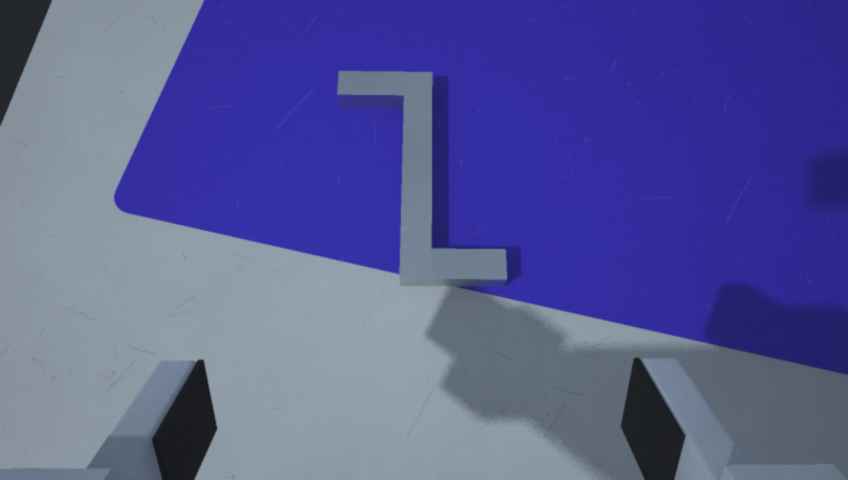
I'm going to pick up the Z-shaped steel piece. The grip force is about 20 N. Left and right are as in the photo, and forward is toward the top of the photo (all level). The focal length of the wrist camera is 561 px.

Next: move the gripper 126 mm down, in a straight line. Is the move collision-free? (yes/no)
no

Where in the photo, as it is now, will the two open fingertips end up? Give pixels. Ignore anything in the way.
[304, 418] and [534, 417]

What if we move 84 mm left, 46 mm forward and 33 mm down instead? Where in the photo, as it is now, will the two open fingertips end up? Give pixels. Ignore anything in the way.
[18, 264] and [334, 263]
